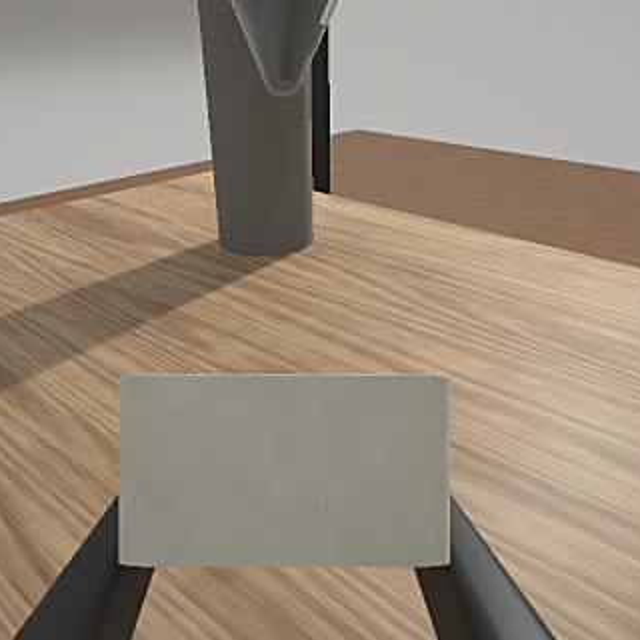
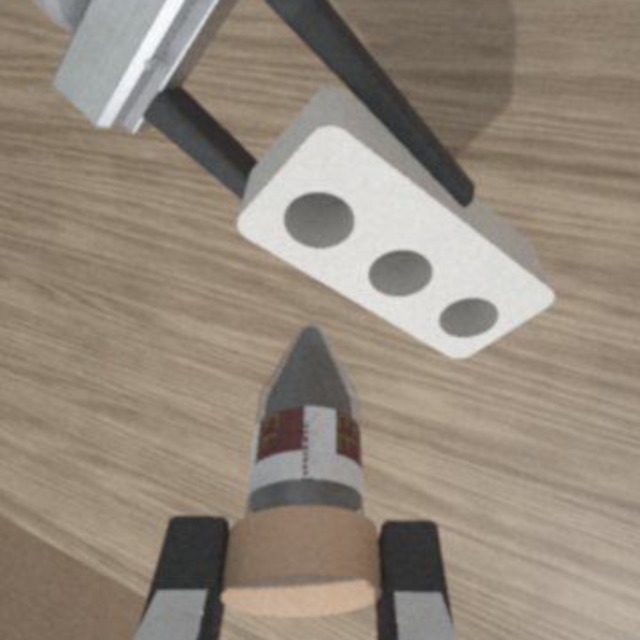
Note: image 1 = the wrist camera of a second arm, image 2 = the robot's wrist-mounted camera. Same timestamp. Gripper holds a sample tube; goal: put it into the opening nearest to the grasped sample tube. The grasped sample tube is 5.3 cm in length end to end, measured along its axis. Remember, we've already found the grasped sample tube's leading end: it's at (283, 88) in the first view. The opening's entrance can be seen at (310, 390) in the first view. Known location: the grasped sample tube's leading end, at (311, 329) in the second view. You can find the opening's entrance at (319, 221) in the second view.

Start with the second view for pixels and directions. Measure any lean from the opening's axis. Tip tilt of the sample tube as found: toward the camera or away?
As found, the tip is tilted 2° toward the camera.

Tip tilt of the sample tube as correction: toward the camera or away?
As correction, the tip should be tilted 2° away from the camera.

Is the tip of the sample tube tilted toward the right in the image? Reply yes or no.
no

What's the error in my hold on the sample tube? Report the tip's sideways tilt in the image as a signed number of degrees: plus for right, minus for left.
-2°

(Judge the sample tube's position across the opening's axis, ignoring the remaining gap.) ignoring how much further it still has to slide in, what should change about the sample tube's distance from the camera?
make it farther

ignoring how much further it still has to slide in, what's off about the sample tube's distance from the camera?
it's too close
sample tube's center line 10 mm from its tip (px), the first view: (283, 29)
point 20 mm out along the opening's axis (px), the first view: (310, 273)
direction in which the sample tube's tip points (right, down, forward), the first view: [-0.01, 1.00, -0.04]
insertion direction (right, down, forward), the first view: [0.00, 1.00, 0.00]
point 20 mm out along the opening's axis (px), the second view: (316, 263)
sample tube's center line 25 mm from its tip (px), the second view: (307, 428)
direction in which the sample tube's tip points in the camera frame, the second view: [-0.04, -0.67, 0.74]
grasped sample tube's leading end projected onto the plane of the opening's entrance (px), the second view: (319, 206)
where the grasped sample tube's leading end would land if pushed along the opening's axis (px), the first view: (283, 387)
